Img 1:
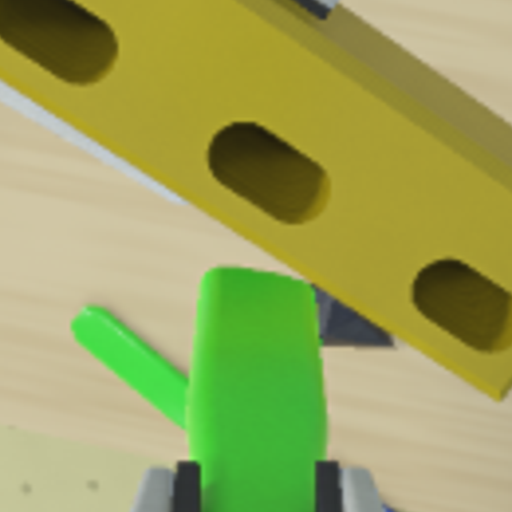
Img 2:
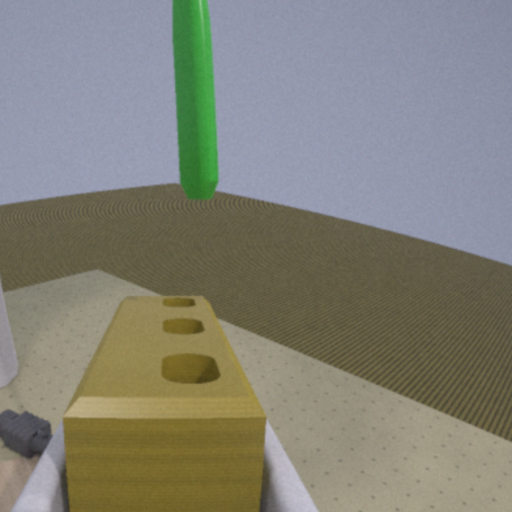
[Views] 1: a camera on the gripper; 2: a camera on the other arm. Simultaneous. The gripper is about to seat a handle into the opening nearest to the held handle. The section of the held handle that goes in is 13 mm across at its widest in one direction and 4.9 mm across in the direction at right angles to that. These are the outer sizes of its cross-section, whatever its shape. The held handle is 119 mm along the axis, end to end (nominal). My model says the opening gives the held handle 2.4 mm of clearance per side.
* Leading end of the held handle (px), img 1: (257, 281)
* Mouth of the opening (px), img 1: (269, 173)
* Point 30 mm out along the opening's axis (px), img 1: (278, 261)
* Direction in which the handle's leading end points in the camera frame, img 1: [-0.02, -0.32, 0.95]
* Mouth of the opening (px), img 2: (182, 325)
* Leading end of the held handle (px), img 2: (199, 199)
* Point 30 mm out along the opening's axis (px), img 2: (183, 195)
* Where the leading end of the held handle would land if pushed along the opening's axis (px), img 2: (198, 326)
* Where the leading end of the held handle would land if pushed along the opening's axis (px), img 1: (251, 194)

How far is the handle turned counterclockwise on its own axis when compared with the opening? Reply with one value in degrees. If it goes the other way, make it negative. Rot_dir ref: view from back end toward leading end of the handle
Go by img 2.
25

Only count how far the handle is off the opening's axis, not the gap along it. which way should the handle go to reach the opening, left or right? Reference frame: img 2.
left

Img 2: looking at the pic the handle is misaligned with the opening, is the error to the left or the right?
to the right

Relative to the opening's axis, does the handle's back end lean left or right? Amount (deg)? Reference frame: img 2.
3 degrees left

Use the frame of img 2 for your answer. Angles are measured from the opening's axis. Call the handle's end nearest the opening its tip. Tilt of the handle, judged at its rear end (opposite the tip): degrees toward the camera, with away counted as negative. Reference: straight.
4°

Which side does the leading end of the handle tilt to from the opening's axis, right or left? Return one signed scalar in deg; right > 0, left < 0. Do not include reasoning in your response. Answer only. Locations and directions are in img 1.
1
